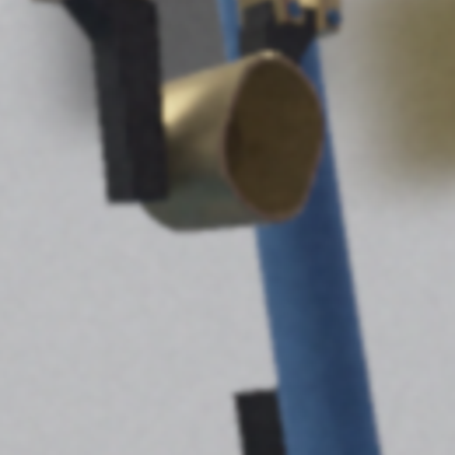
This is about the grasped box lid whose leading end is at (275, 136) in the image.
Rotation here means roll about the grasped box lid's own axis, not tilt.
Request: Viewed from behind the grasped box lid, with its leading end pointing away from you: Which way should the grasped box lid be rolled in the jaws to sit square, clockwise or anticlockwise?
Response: Clockwise

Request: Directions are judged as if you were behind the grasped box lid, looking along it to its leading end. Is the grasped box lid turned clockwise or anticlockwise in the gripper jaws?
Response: Anticlockwise
